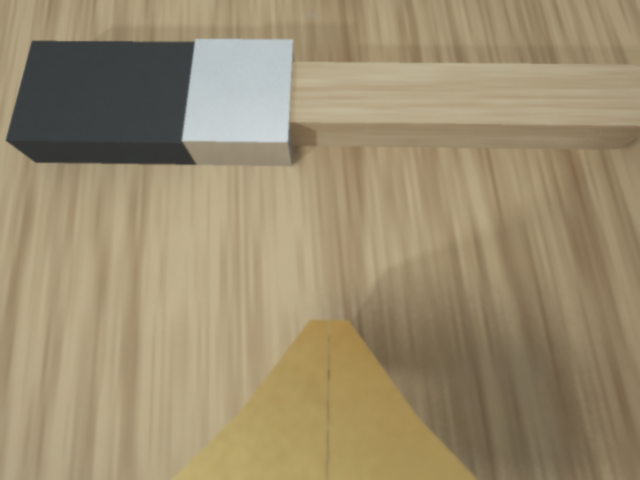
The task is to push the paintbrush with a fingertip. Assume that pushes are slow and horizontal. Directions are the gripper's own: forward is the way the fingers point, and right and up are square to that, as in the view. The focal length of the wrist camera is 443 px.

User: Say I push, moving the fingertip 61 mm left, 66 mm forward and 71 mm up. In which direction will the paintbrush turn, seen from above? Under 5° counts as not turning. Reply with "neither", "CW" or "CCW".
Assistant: CW
